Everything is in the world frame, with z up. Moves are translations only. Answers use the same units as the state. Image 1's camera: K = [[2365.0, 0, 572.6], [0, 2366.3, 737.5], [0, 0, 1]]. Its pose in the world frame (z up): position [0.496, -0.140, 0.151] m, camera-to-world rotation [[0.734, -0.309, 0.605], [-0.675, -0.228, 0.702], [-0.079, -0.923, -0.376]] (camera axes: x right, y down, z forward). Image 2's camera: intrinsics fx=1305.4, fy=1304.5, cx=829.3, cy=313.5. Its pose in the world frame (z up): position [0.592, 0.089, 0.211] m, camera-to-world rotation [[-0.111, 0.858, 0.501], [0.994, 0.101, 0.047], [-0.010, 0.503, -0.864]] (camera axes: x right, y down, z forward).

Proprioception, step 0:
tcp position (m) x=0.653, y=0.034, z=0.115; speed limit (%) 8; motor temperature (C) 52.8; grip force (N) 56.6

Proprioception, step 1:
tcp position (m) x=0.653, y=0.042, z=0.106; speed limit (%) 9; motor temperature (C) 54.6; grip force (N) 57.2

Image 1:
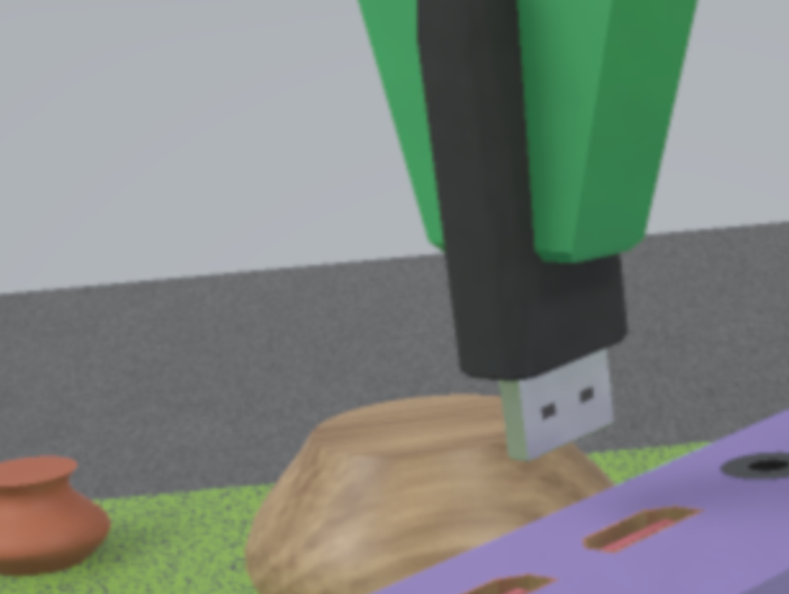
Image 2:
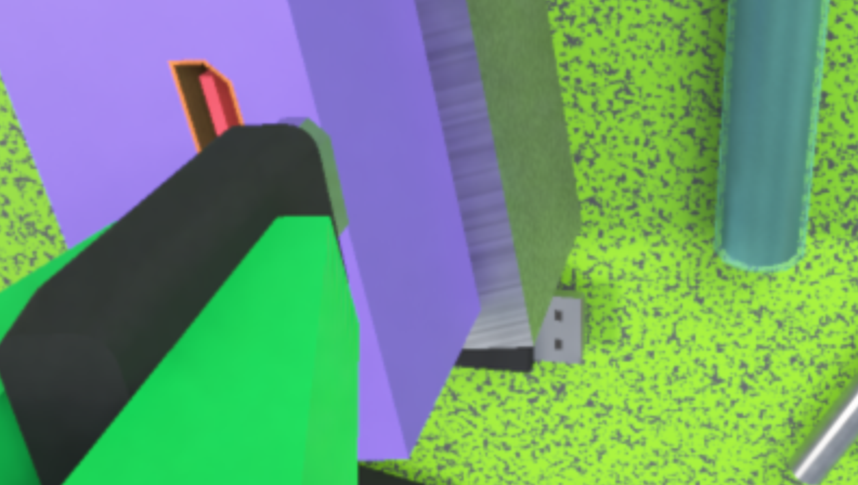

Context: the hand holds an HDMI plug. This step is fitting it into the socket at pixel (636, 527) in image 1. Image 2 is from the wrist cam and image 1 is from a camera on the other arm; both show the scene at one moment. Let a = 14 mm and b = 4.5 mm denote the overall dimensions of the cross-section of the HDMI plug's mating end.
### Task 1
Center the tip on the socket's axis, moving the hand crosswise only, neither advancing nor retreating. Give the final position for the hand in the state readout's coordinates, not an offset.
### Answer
x=0.652, y=0.029, z=0.106
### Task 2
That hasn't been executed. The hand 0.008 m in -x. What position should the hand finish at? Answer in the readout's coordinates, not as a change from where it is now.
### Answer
x=0.645, y=0.042, z=0.106
